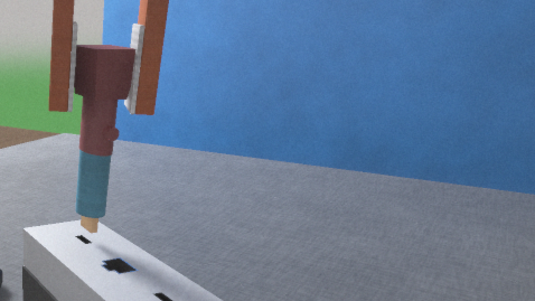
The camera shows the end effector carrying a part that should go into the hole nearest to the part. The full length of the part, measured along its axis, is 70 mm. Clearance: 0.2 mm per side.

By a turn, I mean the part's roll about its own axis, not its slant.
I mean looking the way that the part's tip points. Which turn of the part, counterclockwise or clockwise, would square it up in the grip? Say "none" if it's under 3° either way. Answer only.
clockwise
